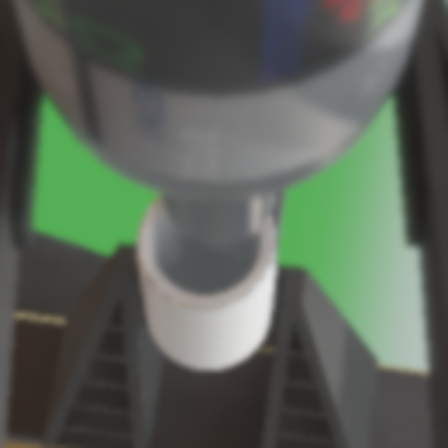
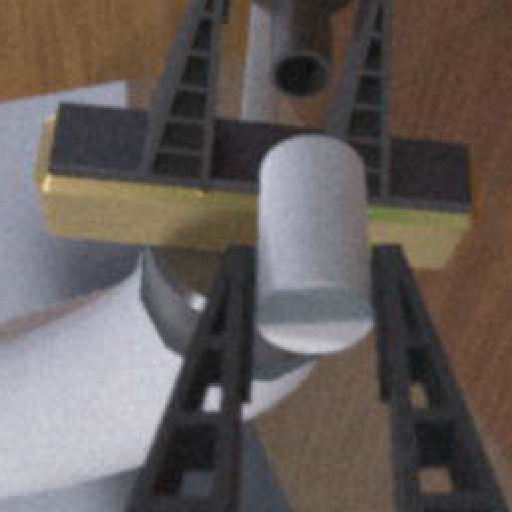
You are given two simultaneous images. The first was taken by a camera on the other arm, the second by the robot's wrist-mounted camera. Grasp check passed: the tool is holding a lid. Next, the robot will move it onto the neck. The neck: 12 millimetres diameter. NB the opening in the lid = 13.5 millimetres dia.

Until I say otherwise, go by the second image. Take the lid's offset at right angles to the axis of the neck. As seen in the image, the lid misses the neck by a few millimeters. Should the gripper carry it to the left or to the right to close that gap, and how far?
To the left, 2 mm
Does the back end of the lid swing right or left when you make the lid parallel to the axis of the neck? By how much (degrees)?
0°
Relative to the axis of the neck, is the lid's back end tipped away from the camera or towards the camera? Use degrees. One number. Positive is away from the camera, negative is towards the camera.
0
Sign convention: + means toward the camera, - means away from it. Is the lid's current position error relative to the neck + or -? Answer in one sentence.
The error is +.
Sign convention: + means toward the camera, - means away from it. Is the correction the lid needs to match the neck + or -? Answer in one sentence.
The correction is -.
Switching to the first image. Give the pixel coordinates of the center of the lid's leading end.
(206, 241)
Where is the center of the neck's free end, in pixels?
(218, 190)
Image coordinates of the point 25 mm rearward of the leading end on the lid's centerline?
(208, 298)
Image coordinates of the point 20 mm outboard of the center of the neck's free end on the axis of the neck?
(219, 248)
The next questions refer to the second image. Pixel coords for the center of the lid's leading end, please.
(313, 172)
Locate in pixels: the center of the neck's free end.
(301, 76)
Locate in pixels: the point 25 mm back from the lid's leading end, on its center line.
(314, 292)
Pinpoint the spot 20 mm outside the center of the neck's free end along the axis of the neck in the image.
(301, 149)
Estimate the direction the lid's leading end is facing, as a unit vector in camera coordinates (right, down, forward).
[-0.02, -0.74, 0.67]
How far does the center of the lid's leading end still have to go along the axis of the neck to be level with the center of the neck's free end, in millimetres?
29 mm
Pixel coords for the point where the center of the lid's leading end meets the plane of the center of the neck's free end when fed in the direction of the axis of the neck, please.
(312, 61)
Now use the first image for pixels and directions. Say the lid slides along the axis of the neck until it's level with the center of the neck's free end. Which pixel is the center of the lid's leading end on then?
(204, 156)
